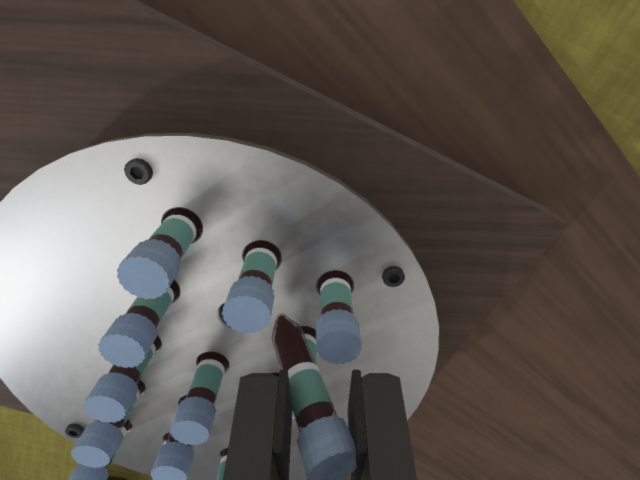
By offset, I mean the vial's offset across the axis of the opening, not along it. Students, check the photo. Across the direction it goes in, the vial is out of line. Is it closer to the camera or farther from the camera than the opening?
Closer
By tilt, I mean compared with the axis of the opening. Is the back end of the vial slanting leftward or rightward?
It slants rightward.
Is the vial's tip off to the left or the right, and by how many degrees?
The left, 19.0°
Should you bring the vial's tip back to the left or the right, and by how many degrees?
The right, 19.0°
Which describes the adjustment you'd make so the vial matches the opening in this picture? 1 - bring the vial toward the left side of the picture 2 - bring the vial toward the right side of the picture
1
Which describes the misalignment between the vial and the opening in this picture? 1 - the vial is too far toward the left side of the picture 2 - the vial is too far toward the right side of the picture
2
